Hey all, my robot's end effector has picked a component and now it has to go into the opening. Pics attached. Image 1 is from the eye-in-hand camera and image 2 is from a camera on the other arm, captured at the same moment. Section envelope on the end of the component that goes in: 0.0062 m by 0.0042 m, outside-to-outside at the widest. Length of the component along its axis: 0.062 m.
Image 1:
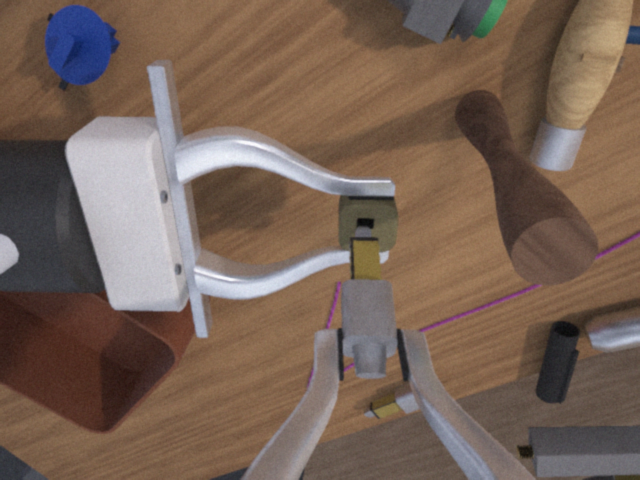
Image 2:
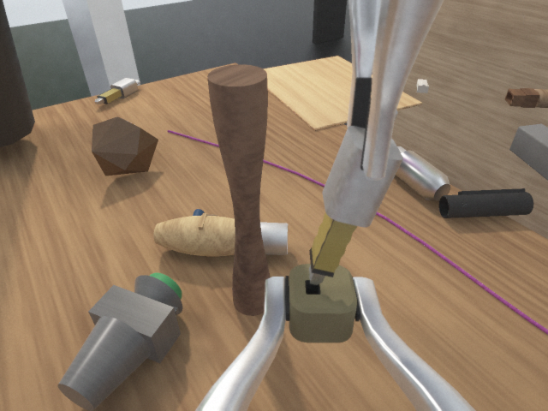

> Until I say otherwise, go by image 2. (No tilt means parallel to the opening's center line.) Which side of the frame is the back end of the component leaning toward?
Right

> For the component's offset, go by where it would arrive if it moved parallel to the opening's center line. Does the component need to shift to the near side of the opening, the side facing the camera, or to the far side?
far

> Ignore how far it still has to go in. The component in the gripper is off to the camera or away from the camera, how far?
To the camera, 1.2 mm.

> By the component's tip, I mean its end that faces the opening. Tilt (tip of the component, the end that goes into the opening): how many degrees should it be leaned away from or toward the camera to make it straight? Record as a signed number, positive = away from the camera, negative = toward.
2°

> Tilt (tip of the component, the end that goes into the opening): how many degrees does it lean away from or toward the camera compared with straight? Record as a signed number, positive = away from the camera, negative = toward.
-2°

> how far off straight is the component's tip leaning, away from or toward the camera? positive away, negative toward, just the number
-2°
